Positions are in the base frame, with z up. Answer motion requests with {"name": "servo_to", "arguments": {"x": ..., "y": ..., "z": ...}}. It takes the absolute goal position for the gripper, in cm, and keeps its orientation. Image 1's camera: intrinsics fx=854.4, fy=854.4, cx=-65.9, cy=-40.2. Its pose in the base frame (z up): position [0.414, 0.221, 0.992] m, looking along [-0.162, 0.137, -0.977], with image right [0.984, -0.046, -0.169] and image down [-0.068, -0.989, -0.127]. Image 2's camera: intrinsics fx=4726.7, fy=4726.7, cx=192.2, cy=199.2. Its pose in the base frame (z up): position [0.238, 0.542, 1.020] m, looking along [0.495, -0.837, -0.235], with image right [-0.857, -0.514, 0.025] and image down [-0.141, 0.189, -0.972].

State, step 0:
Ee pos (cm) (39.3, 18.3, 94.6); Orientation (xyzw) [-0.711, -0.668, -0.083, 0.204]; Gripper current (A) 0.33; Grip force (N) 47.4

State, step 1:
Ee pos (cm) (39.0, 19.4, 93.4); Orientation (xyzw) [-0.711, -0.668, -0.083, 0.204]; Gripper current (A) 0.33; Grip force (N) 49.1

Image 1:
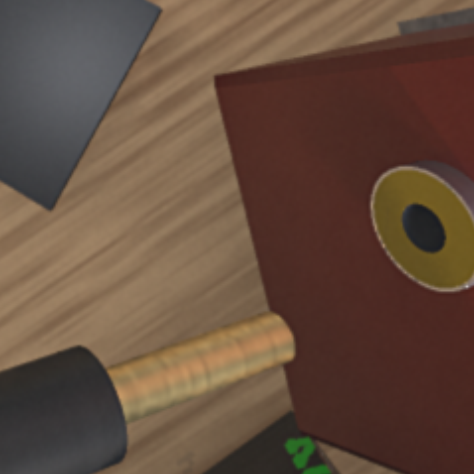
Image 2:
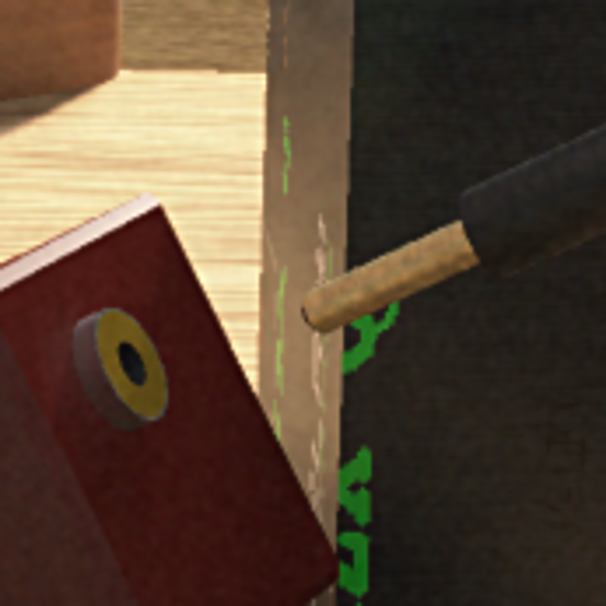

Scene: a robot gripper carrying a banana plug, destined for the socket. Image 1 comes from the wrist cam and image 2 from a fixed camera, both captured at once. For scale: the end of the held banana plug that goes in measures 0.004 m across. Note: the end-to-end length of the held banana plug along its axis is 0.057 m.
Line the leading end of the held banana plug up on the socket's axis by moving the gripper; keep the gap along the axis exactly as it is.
{"name": "servo_to", "arguments": {"x": 39.1, "y": 19.9, "z": 93.7}}

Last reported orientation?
[-0.711, -0.668, -0.083, 0.204]
